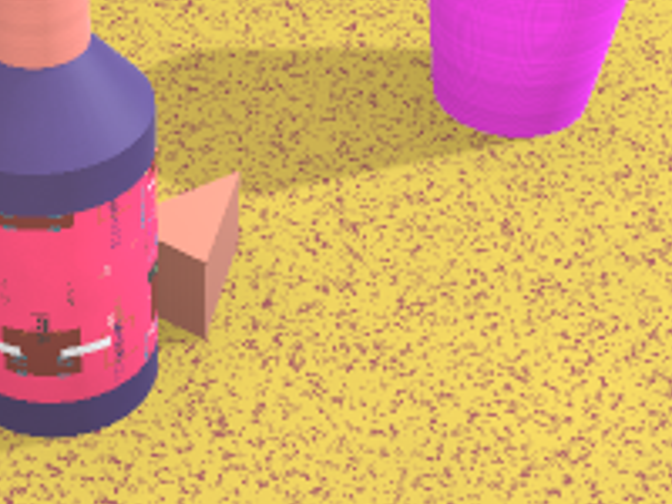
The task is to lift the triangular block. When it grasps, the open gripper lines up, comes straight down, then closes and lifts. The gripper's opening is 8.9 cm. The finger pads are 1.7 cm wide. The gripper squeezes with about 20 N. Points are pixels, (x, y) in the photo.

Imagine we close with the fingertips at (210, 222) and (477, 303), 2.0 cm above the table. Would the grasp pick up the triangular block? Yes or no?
No
